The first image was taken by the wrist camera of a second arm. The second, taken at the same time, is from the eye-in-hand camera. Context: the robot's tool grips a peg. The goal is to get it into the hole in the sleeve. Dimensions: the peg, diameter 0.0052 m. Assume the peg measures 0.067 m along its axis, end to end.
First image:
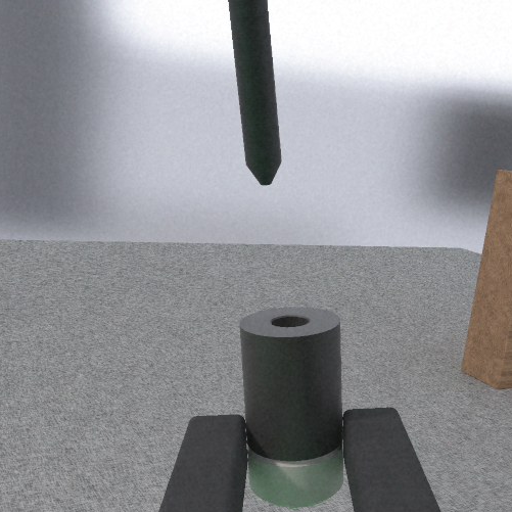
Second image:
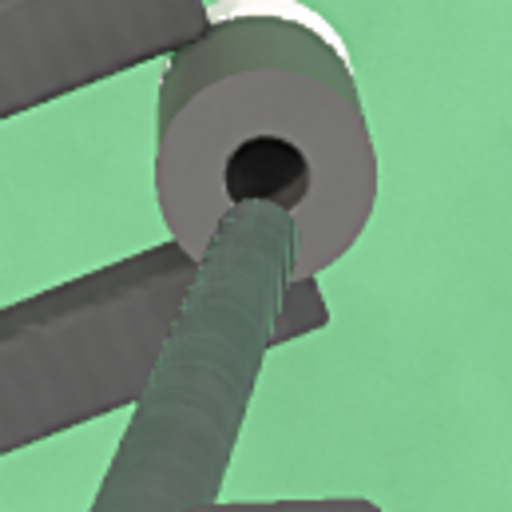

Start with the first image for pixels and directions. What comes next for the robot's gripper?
Tilt the peg's rear end 3° right and 7° away from the camera, pivoting on its tip. Shift the peg 2.6 mm right. Then slide it straight in.
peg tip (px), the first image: (265, 184)
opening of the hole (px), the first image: (289, 321)
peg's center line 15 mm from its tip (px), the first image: (255, 76)
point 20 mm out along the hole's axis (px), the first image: (284, 189)
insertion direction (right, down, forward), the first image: [0.03, 0.96, 0.26]
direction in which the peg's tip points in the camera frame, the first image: [0.08, 0.92, 0.39]
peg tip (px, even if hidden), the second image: (262, 226)
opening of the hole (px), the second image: (266, 178)
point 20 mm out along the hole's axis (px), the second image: (276, 261)
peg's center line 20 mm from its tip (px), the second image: (222, 328)
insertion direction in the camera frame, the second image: [0.00, -0.23, 0.97]
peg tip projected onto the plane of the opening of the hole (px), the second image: (253, 143)
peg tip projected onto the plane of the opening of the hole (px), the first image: (272, 321)
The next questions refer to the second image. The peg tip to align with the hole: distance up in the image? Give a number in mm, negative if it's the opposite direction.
-2.5
